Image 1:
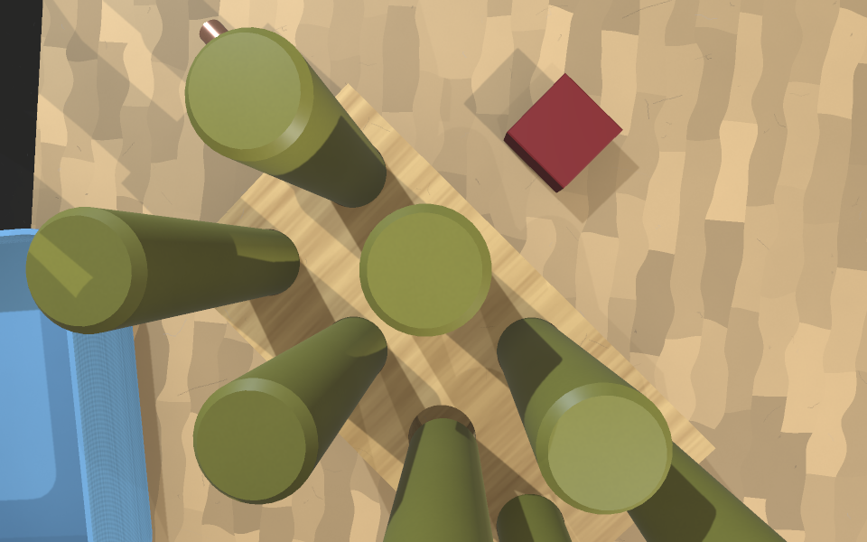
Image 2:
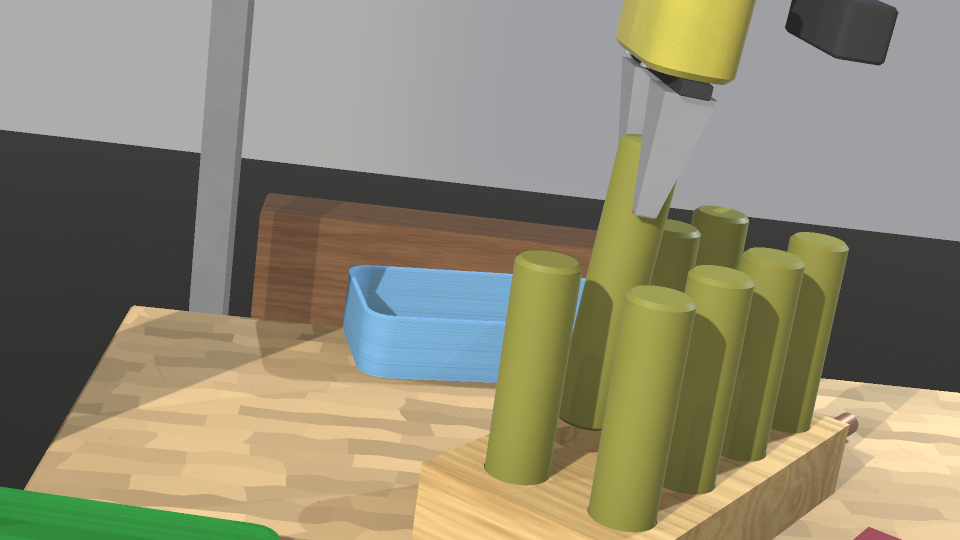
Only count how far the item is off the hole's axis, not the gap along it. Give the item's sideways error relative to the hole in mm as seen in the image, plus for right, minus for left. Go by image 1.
+1 mm

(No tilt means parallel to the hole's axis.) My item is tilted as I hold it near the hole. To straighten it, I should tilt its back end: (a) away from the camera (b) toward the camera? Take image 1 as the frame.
a

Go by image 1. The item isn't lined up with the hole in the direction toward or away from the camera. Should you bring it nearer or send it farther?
Nearer
